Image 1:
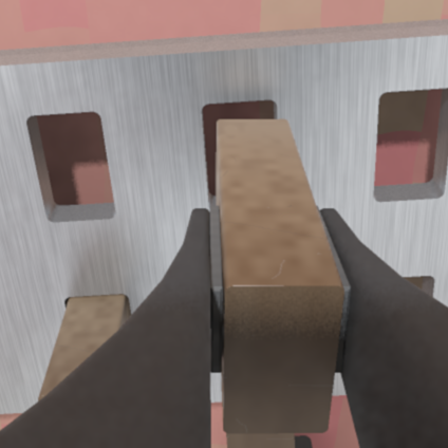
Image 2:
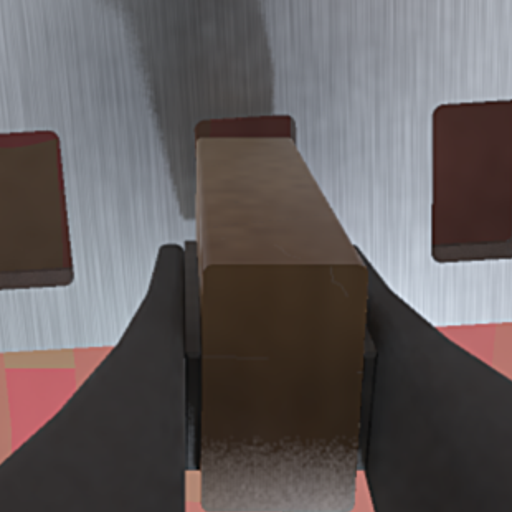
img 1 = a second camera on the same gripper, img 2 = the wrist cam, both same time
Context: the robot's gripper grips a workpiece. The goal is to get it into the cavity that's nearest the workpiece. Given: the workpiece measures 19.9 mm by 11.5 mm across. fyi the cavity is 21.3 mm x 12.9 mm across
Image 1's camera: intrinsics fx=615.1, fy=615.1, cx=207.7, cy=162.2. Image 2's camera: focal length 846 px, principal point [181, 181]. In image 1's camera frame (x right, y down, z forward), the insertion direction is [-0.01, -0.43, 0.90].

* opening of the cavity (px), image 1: [241, 158]
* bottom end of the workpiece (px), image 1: [250, 175]
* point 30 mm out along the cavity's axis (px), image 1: [254, 255]
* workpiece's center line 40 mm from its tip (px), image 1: [276, 344]
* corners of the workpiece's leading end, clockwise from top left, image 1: [216, 119], [289, 119], [282, 226], [215, 226]
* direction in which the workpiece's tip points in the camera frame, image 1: [-0.01, -0.43, 0.90]
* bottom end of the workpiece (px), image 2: [243, 217]
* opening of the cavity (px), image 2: [248, 197]
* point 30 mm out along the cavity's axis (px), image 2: [270, 283]
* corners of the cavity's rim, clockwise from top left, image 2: [193, 120], [295, 113], [301, 271], [203, 277]
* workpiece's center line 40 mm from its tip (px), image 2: [277, 374]
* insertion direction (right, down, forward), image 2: [0.01, -0.25, 0.97]
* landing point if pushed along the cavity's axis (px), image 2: [239, 201]
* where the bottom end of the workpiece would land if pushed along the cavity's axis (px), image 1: [248, 156]
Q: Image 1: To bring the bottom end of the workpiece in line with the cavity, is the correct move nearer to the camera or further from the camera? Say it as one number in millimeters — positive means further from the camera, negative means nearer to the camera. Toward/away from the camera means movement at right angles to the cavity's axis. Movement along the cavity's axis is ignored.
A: 0
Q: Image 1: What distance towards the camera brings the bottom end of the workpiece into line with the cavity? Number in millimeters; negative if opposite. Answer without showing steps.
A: 0
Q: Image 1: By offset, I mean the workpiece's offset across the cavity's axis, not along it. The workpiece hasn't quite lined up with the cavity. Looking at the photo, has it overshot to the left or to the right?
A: It has overshot to the right.
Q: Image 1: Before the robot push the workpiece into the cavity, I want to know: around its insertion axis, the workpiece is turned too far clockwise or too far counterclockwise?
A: Too far clockwise
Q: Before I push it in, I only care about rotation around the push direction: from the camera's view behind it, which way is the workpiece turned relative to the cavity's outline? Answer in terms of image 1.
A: Clockwise
